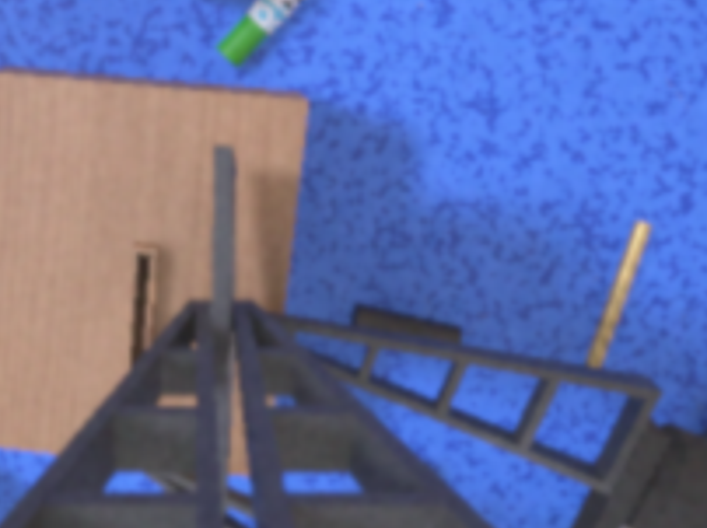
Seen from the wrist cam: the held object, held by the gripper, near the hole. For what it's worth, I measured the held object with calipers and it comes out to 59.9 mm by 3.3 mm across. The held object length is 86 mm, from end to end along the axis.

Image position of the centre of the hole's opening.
(136, 353)

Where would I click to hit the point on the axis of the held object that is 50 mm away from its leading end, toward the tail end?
(225, 298)

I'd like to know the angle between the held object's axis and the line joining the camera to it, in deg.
5°

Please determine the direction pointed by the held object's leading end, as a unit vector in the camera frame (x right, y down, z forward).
[0.06, -0.04, 1.00]

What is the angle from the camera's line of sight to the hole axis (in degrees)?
22°

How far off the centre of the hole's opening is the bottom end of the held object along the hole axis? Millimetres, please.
Unclear from this far: about 1 to 26 mm. A closer look would settle it.

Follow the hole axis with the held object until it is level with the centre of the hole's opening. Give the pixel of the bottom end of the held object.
(230, 270)

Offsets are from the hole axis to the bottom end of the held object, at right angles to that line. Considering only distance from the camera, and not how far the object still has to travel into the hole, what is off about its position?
It is too close to the camera

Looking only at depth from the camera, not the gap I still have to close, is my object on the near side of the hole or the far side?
It's on the near side.

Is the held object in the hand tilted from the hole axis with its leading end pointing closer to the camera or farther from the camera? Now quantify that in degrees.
Farther, 10°

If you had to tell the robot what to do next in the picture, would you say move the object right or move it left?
I'd say move it left.

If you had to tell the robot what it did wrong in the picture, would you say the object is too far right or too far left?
I'd say it's too far right.

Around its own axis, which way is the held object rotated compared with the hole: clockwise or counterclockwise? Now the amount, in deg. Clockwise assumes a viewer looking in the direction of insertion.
Counterclockwise, 5°

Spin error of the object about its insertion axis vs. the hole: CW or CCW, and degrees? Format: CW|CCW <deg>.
CCW 5
